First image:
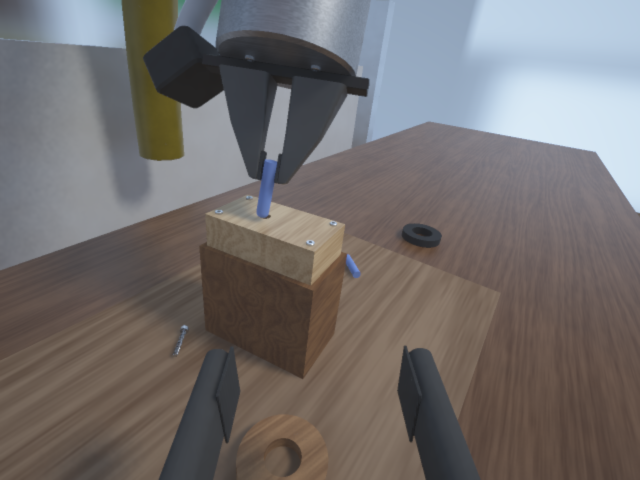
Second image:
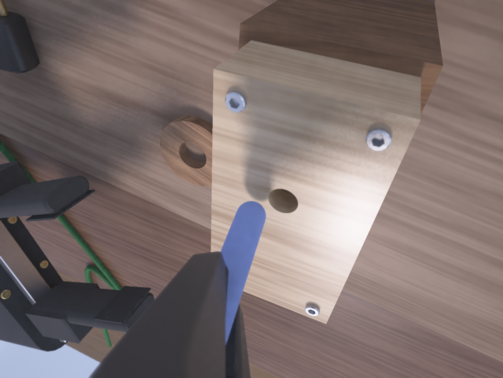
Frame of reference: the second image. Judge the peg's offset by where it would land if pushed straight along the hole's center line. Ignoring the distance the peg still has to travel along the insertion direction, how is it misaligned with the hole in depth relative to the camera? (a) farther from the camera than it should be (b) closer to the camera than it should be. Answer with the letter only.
a

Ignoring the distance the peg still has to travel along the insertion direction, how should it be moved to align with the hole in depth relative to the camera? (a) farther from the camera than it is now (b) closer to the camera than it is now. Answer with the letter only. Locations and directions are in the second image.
b

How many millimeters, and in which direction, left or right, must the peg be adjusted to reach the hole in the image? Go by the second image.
5.6 mm, right

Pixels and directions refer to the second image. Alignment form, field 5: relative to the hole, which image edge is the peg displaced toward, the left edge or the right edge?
Left edge

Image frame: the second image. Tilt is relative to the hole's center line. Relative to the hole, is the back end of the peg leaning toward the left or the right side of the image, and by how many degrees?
Toward the right side, 7 degrees

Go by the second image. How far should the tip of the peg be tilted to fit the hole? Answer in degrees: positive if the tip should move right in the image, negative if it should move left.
+7°

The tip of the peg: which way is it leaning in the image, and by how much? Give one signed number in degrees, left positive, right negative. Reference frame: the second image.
7°

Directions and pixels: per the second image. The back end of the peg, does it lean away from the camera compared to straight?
Yes

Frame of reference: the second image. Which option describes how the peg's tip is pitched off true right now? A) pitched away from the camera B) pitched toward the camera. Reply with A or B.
B

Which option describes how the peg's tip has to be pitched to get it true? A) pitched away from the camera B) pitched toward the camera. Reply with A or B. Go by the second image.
A
